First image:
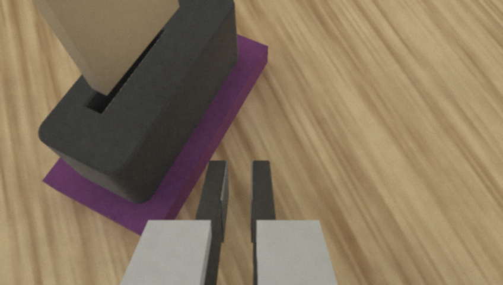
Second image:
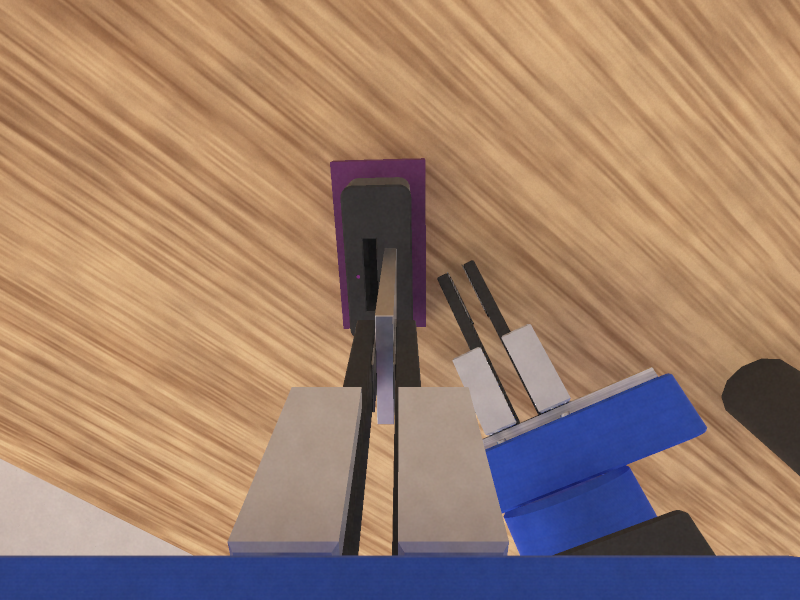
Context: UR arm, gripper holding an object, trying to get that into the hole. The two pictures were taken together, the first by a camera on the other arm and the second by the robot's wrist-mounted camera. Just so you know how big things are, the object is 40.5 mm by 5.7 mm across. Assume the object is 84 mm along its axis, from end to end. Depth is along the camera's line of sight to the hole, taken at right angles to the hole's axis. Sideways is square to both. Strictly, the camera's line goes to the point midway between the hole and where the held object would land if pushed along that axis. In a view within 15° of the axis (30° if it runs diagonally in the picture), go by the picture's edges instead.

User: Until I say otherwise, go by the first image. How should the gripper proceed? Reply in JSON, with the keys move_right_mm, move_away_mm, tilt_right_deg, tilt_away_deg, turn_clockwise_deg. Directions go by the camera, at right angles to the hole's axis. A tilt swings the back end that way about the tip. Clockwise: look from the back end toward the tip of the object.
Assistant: {"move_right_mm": -6.5, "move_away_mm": 9.0, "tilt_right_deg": 0, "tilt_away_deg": -1, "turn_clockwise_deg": -1}
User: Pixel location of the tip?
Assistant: (138, 45)
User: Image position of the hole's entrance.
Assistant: (126, 65)
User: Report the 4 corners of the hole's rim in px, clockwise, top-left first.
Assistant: (149, 23), (164, 29), (100, 113), (84, 105)
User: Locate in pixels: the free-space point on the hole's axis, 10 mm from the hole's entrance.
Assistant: (117, 48)
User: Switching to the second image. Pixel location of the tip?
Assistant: (390, 287)
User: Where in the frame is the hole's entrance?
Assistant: (371, 276)
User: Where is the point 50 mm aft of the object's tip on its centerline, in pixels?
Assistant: (387, 328)
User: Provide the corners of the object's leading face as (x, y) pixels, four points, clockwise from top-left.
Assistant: (384, 248), (396, 248), (396, 323), (385, 323)
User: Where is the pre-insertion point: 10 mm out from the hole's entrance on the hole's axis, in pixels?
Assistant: (369, 282)
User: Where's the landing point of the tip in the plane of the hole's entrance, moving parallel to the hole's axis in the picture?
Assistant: (391, 275)
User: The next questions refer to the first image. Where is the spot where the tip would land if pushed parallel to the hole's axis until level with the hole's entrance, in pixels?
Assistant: (151, 77)
